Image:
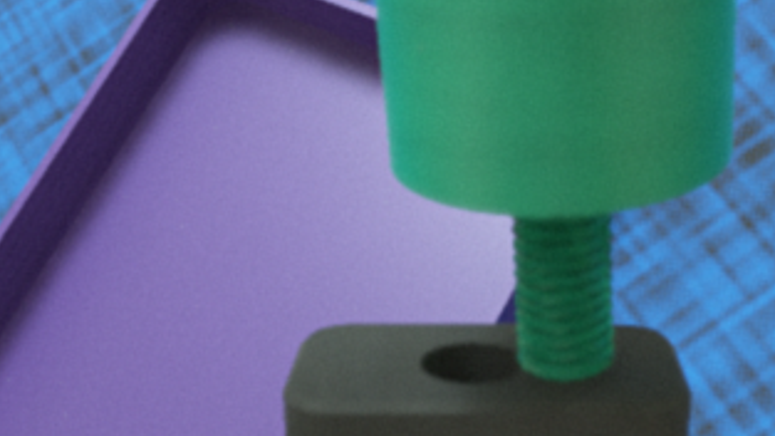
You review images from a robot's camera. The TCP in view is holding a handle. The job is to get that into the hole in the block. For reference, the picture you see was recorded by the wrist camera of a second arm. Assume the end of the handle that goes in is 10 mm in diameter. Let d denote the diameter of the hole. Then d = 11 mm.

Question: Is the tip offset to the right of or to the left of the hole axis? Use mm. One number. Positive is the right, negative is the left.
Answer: 9.7
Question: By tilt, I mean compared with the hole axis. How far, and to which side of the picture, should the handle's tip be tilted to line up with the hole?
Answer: 3° to the left
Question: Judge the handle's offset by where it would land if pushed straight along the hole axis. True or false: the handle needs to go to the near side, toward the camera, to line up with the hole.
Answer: False
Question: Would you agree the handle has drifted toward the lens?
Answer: Yes
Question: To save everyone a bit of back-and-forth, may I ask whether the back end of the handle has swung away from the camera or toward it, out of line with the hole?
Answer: Toward
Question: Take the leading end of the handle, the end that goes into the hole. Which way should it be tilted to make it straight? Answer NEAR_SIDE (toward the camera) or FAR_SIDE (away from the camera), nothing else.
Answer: NEAR_SIDE
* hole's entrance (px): (472, 362)
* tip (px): (565, 357)
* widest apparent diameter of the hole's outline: 104 px
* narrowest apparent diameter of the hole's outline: 42 px
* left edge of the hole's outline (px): (419, 361)
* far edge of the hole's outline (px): (474, 342)
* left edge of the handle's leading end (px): (519, 359)
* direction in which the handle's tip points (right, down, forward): [0.06, 0.89, 0.44]
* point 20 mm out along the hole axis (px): (471, 176)
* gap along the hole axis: 1.1 mm
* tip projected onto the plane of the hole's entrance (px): (565, 367)
